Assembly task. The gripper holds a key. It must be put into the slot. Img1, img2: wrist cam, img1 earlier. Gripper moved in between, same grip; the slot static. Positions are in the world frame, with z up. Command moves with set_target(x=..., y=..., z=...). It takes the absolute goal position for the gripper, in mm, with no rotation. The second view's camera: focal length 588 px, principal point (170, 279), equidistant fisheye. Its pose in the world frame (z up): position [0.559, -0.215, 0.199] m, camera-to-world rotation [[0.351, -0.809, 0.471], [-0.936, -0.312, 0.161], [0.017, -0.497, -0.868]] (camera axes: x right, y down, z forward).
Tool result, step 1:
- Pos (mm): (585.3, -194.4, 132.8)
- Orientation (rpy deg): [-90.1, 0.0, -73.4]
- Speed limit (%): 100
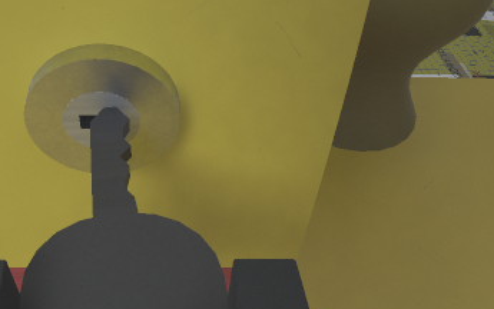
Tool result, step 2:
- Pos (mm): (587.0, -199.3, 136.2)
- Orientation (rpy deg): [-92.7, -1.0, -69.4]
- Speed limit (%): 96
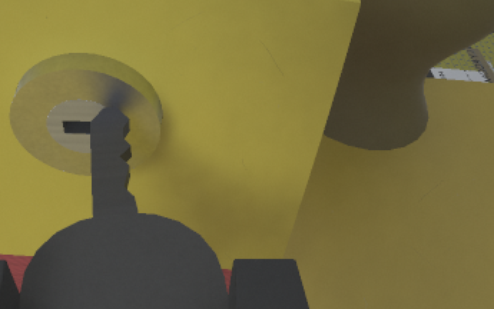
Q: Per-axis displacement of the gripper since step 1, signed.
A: (1.7, -4.9, 3.4)
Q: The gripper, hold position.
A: set_target(x=587.0, y=-199.3, z=136.2)
